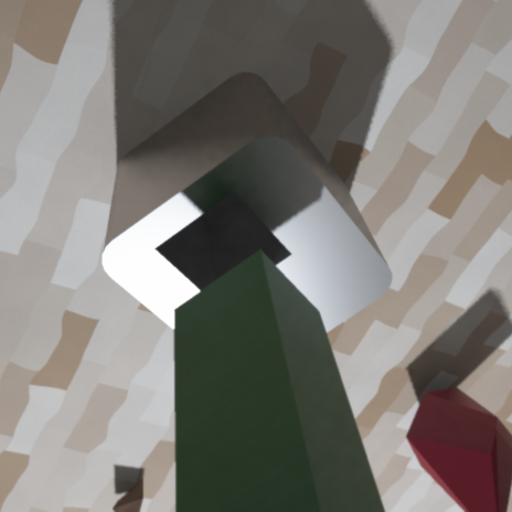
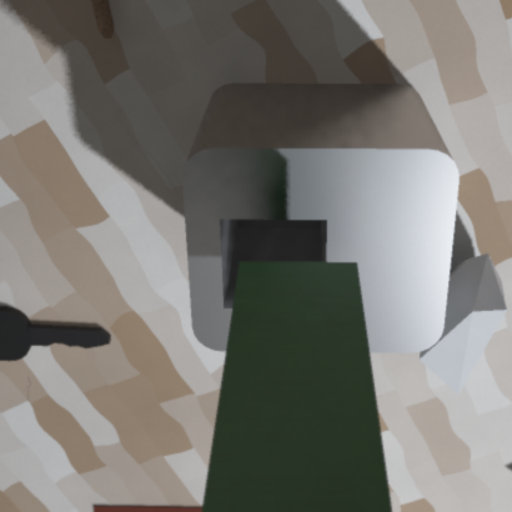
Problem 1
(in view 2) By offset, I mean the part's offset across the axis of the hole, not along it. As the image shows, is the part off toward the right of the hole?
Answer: Yes

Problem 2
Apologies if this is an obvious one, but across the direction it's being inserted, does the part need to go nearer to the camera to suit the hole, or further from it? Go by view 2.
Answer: further

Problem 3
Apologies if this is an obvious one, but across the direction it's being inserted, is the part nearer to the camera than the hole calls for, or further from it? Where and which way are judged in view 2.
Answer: nearer
